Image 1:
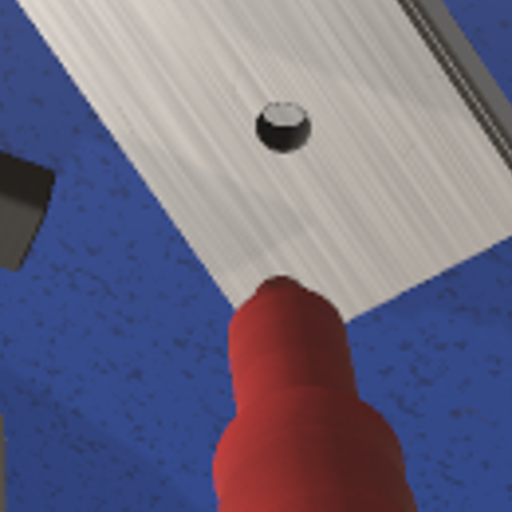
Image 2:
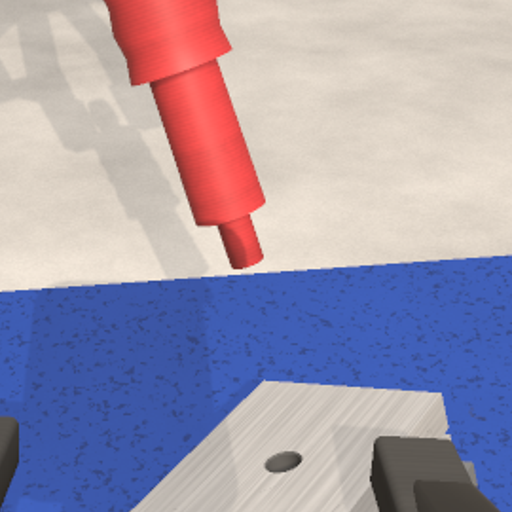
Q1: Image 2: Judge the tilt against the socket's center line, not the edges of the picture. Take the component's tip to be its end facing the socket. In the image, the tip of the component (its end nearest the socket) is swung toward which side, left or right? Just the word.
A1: right
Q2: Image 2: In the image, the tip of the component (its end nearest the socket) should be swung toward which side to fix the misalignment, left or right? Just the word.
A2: left
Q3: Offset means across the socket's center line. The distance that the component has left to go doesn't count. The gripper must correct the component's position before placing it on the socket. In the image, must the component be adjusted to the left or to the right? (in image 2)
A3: To the left
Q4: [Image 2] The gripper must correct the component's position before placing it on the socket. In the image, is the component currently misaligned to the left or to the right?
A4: To the right
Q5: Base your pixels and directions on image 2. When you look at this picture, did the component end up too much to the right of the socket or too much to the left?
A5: right
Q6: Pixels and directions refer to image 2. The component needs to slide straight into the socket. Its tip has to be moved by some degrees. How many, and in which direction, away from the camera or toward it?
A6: 4.8 degrees, away from the camera.
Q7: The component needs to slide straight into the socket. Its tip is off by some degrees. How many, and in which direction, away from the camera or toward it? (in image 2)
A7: 4.8 degrees, toward the camera.
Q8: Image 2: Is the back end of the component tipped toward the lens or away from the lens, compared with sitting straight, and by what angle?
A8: Away from the lens, 4.8°
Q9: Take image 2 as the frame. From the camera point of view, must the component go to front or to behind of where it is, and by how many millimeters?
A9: To front, 1 mm
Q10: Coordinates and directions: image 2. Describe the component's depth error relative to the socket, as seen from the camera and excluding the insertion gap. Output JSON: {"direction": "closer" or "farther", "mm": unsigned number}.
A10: {"direction": "farther", "mm": 1}
